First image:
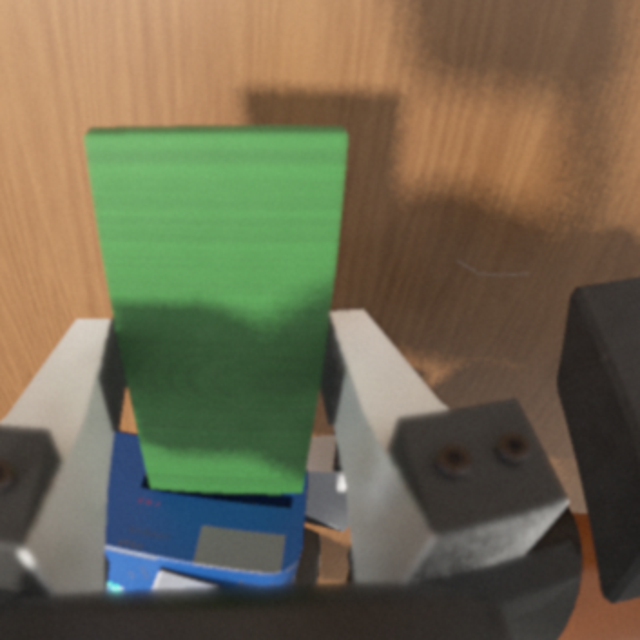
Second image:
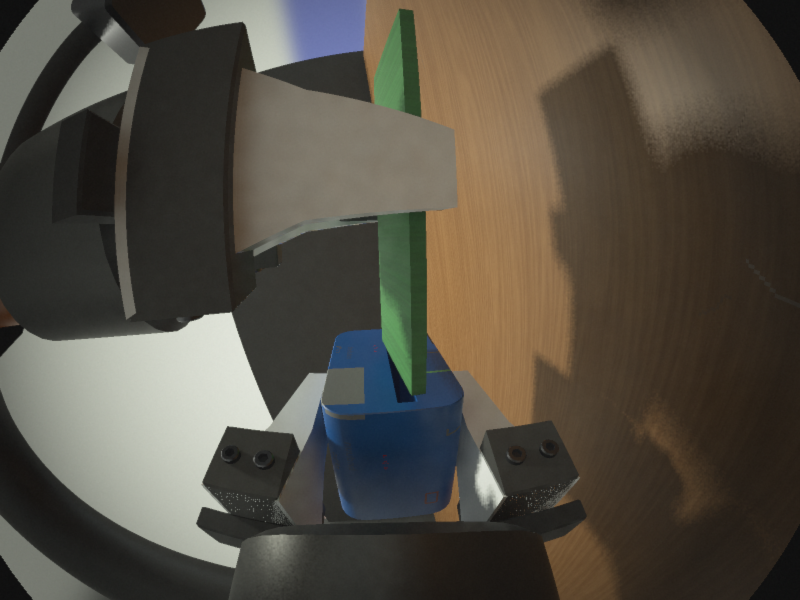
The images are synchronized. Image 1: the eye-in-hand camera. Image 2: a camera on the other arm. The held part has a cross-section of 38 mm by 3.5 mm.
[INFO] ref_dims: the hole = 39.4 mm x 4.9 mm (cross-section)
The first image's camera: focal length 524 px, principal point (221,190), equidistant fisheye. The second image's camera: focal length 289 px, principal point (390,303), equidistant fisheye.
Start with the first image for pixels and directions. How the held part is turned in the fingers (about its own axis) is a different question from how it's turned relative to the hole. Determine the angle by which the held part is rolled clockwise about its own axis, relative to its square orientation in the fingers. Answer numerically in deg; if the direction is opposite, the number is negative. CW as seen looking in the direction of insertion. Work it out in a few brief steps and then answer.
Across its tip, its midline runs from (151,483) to (301,487)
Square in the fingers, that would run from (151,488) to (301,482)
So it's rolled about 5° clockwise
Final answer: 5
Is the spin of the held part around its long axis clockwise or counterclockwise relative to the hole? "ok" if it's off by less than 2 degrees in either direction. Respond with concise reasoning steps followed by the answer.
Across its tip, its midline runs from (151,483) to (301,487)
Matched to the hole, that would run from (153,476) to (301,495)
So it's rolled about 7° counterclockwise
Final answer: Counterclockwise
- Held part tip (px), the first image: (226,487)
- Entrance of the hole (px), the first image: (216,492)
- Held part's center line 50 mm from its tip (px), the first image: (221,352)
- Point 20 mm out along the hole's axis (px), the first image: (213,450)
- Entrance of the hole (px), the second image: (398,367)
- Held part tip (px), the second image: (399,362)
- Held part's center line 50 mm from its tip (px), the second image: (395,183)
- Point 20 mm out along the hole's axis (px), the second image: (396,303)
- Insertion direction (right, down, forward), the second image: [0.03, 0.97, 0.23]
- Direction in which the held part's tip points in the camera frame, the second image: [0.03, 0.97, 0.23]
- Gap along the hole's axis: 2.8 mm
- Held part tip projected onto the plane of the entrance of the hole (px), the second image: (400,371)
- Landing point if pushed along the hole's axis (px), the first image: (226,492)
